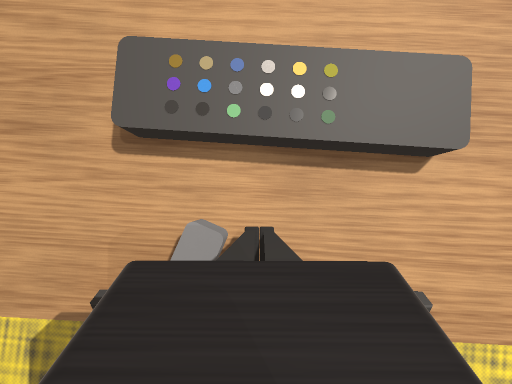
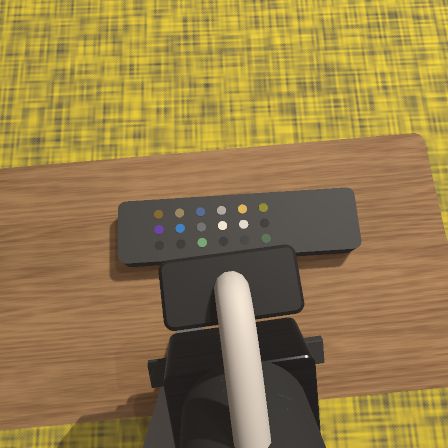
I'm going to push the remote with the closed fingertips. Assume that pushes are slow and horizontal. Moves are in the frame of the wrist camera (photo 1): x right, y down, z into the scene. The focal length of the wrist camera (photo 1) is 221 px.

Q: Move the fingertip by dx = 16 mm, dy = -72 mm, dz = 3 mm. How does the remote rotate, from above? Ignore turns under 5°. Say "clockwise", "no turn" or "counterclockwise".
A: no turn

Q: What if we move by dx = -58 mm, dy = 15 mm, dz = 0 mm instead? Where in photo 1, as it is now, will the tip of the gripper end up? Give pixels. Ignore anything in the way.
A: [149, 260]

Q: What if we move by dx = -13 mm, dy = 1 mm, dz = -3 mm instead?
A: [234, 235]

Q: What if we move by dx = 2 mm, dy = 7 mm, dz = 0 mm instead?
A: [263, 244]
